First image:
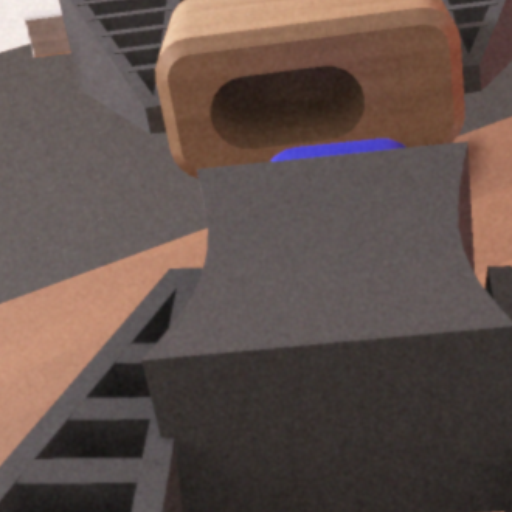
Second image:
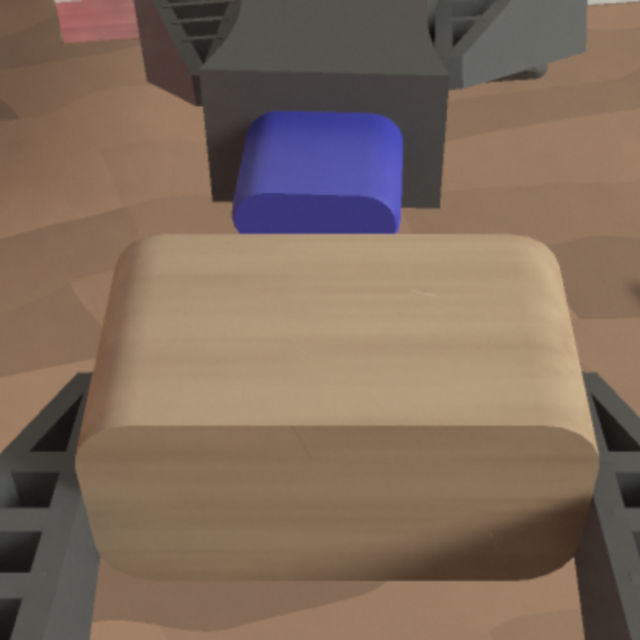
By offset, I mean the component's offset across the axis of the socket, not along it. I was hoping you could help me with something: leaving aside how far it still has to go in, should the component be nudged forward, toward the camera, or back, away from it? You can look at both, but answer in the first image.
forward
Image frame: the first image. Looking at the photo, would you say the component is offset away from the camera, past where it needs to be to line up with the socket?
Yes
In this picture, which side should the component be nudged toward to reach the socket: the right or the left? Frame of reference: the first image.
It should be nudged toward the left.
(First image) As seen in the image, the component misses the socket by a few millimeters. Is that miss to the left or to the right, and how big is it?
To the right, 7.7 mm
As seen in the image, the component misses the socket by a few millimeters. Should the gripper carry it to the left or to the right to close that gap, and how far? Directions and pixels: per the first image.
To the left, 7.7 mm
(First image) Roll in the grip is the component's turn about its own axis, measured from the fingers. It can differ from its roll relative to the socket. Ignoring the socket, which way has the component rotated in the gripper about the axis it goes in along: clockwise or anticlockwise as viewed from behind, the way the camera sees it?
anticlockwise
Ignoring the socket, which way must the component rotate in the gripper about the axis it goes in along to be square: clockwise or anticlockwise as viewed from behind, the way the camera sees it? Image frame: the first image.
clockwise
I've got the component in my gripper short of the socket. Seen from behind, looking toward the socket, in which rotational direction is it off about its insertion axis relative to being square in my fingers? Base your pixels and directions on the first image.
Counter-clockwise
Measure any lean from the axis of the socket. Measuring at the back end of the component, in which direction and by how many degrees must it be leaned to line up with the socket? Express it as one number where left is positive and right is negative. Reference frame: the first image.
-3°
